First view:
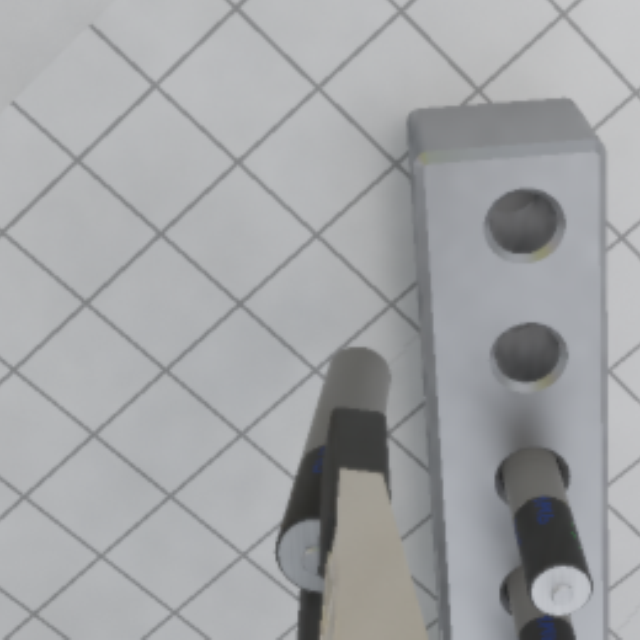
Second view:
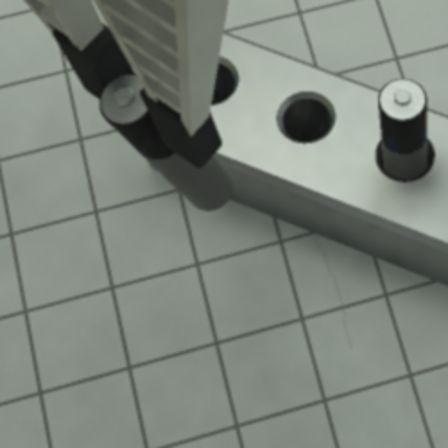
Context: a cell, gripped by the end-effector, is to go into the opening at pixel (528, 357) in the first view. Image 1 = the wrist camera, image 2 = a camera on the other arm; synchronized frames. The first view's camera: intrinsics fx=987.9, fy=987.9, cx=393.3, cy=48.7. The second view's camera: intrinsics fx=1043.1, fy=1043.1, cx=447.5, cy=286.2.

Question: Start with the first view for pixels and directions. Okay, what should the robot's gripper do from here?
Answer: Swing the cell's tail end 5.9° right and 7.0° to the far side, pivoting on its tip. Shift the cell 28.9 mm right and 10.1 mm to the far side. Then slide it straight in.
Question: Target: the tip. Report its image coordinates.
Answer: (359, 375)
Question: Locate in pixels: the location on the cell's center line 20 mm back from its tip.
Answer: (343, 443)
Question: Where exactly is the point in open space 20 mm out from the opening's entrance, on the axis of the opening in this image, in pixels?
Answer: (550, 429)
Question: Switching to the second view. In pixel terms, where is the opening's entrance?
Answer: (306, 117)
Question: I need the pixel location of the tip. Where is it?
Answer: (211, 189)
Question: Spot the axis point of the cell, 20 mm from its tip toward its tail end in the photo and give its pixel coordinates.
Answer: (176, 152)
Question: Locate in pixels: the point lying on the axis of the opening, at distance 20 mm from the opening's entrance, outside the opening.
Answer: (296, 72)
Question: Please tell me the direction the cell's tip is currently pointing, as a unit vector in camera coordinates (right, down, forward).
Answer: [0.13, 0.28, 0.95]
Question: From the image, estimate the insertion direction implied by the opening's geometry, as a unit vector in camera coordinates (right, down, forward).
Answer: [-0.02, 0.34, 0.94]
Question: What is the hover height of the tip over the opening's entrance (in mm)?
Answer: 12.2
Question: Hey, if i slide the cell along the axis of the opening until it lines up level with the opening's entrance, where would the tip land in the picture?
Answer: (221, 211)
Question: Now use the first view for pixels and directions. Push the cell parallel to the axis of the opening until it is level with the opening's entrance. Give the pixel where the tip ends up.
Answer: (358, 334)
